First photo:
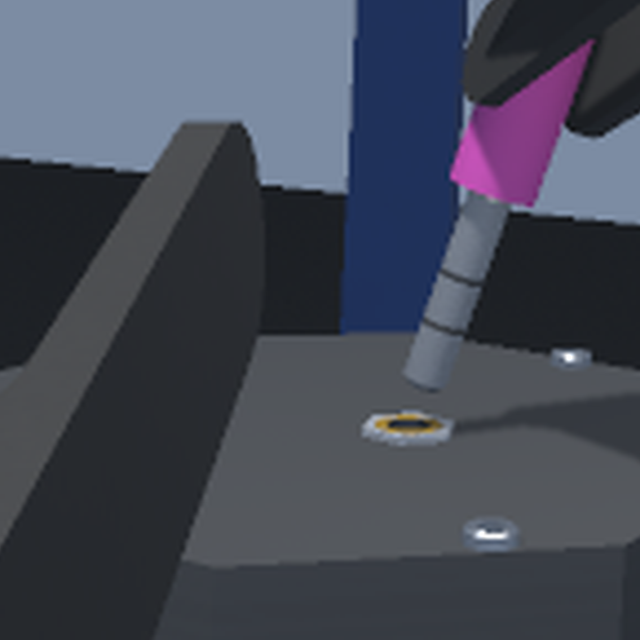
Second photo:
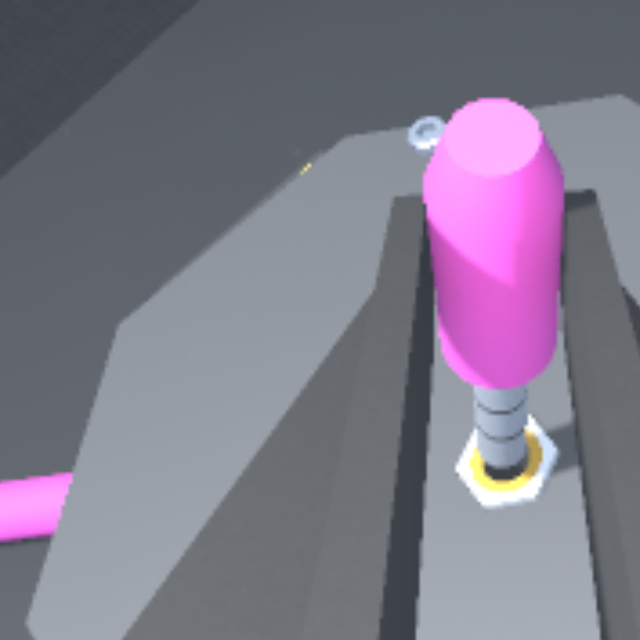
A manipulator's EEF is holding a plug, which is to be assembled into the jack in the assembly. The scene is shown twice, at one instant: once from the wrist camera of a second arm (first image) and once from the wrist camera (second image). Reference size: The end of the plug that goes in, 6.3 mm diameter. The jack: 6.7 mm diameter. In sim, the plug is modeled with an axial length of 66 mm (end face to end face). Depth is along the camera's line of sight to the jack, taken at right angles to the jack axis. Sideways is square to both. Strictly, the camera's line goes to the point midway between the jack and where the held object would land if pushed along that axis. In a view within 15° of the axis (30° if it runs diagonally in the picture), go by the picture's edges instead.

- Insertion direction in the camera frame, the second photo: [0.29, 0.66, 0.70]
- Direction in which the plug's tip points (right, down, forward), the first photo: [-0.34, 0.94, 0.05]
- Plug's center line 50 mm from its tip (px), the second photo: (495, 237)
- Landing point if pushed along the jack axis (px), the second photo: (514, 469)
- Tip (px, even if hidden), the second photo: (502, 447)
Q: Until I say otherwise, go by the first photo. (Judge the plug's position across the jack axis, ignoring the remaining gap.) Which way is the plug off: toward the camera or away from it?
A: Toward the camera, 1.3 mm.
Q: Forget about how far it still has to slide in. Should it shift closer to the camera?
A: No
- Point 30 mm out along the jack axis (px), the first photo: (419, 218)
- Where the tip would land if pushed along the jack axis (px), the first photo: (420, 427)
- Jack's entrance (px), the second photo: (506, 458)
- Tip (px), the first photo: (422, 386)
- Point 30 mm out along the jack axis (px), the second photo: (435, 334)
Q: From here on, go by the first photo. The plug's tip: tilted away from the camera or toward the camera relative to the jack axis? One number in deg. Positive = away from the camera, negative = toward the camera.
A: +2
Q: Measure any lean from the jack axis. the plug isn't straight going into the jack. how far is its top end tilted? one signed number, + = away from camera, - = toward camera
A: -2°
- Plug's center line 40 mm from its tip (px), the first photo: (515, 124)
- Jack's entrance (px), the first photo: (409, 424)
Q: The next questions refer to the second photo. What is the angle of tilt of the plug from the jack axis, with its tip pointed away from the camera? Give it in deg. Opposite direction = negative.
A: +13
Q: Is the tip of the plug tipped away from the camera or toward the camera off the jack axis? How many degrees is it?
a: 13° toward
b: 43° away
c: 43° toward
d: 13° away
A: d
